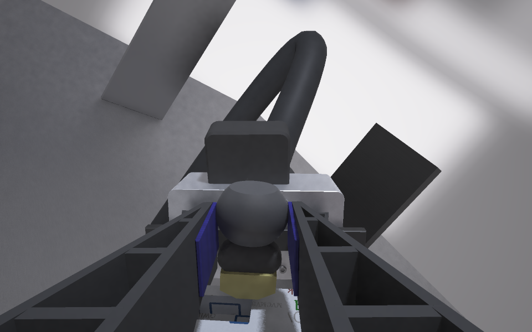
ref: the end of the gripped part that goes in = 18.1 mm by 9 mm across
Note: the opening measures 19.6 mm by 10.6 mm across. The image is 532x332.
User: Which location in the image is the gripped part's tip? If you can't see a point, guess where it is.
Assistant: (247, 295)
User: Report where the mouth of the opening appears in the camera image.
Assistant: (222, 307)
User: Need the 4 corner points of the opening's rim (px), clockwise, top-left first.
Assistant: (197, 294), (252, 297), (249, 322), (189, 319)
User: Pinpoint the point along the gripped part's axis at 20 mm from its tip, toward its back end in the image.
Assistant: (250, 245)
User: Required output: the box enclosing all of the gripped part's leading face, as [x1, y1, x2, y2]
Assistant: [236, 291, 258, 299]
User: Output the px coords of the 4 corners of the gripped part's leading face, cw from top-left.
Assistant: (237, 291), (258, 292), (258, 299), (236, 298)
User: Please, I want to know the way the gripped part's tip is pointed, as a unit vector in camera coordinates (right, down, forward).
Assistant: [-0.06, 0.94, 0.33]
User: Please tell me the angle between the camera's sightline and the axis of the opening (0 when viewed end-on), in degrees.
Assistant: 44°
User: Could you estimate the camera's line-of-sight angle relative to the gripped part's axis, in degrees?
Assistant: 49°
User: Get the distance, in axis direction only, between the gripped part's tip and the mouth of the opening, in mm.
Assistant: 3 mm
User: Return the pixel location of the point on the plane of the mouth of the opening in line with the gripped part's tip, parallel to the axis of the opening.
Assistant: (247, 301)
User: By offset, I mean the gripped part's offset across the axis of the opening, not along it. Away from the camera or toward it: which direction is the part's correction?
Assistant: Toward the camera.
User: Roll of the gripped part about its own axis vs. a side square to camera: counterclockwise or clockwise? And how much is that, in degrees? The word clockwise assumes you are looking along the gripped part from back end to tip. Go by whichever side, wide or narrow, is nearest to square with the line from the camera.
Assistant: clockwise, 1°
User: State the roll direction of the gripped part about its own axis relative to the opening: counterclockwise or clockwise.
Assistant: counterclockwise
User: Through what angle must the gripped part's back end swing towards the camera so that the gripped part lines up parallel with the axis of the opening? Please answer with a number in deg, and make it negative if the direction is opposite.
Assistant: 3
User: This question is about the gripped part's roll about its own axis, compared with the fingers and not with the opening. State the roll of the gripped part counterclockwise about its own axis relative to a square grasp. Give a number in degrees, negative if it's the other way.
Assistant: 0
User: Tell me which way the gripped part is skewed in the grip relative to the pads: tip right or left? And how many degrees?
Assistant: left, 4°
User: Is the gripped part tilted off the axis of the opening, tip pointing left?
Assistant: yes
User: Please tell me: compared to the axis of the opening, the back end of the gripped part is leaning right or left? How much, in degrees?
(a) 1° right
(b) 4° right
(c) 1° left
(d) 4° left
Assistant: b
